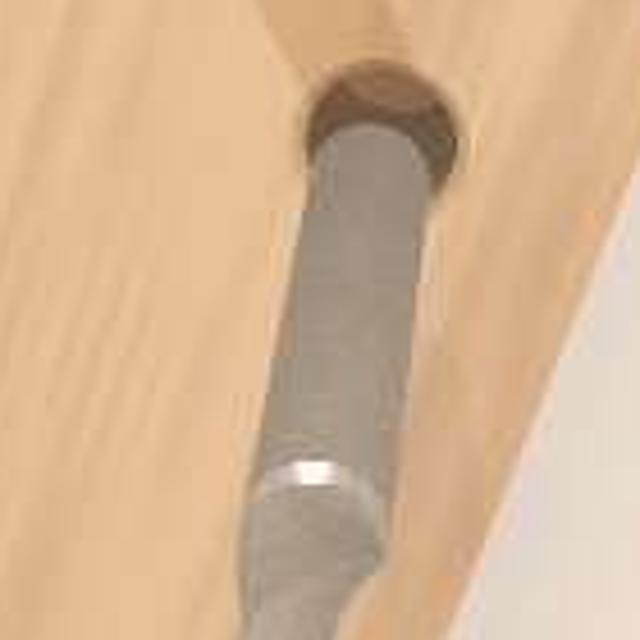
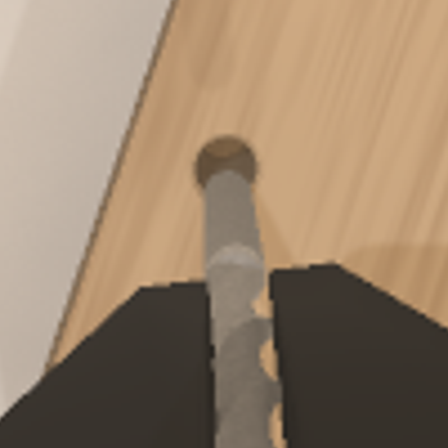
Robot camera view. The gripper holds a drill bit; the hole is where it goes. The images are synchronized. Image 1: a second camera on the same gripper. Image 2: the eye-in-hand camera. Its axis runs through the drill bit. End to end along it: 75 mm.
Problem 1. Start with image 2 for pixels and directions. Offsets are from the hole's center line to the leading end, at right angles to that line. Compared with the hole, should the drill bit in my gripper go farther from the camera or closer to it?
It should go closer to the camera.

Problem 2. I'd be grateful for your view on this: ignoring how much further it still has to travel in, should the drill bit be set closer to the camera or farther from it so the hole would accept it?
closer

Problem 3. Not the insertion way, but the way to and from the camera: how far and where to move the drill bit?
1 mm closer to the camera

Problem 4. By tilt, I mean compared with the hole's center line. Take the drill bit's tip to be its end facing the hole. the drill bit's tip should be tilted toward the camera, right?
yes
